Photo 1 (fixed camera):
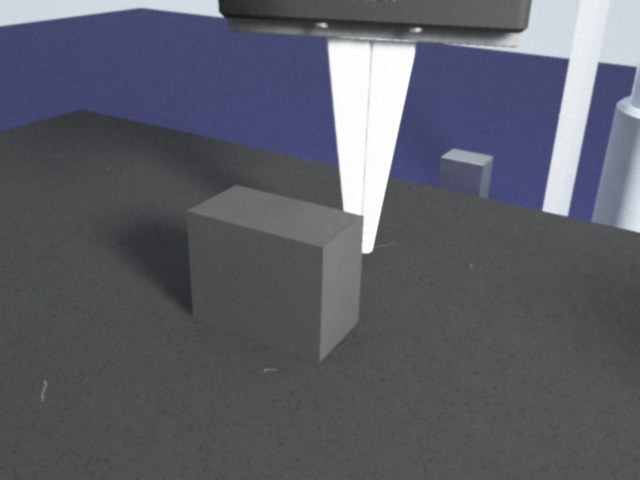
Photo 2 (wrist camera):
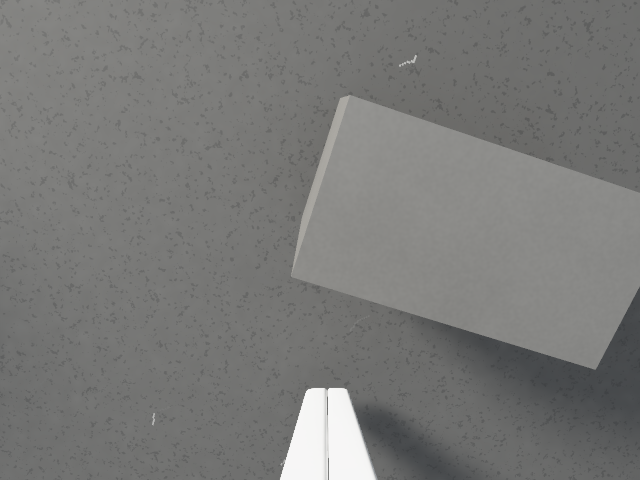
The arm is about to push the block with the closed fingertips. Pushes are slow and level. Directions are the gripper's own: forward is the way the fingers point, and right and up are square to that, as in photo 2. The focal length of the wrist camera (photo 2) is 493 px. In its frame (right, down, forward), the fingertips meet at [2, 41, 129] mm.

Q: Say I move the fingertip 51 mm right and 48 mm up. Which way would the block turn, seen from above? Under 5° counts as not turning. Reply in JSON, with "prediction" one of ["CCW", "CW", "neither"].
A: {"prediction": "CCW"}

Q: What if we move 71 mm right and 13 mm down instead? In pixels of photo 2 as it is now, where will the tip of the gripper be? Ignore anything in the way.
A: [591, 435]

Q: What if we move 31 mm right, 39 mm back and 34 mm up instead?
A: [514, 346]
